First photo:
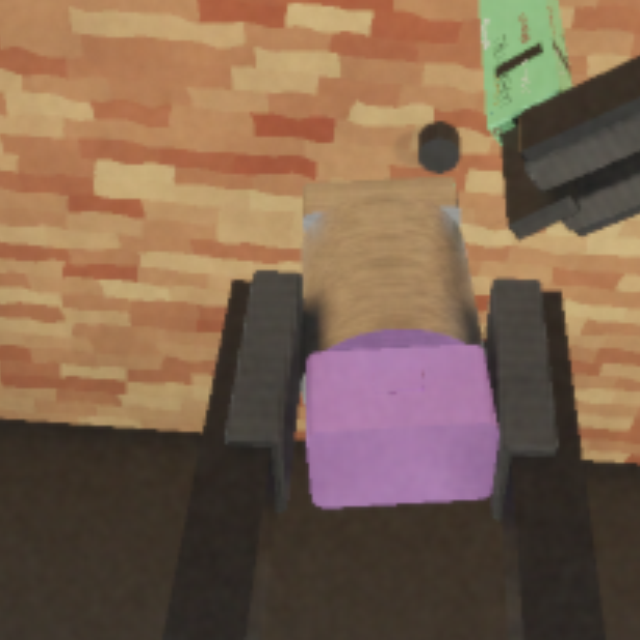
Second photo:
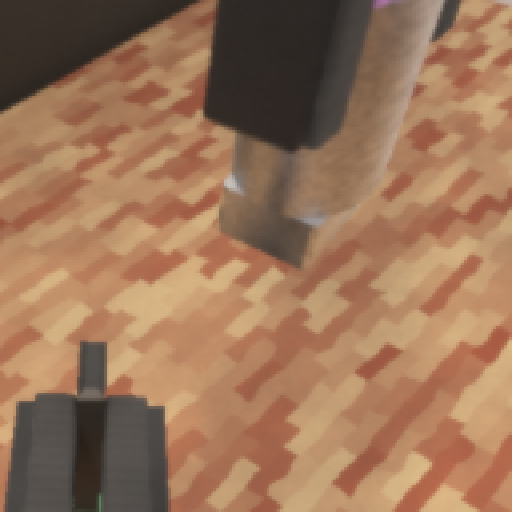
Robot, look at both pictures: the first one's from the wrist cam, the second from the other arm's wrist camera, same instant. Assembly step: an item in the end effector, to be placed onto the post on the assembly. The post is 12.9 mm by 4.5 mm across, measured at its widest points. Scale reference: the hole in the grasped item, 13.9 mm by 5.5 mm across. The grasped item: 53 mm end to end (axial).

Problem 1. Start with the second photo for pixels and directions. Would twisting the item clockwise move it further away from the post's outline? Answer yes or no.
Yes
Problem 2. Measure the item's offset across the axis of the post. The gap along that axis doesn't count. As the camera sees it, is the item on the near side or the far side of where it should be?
the far side
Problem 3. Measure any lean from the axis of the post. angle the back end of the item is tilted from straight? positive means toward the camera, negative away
+6°
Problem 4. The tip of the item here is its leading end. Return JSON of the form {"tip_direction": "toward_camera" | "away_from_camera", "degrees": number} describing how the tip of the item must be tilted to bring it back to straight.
{"tip_direction": "toward_camera", "degrees": 6}
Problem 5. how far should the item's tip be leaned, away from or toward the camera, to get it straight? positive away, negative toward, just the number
-6°
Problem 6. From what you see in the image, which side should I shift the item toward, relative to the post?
The left
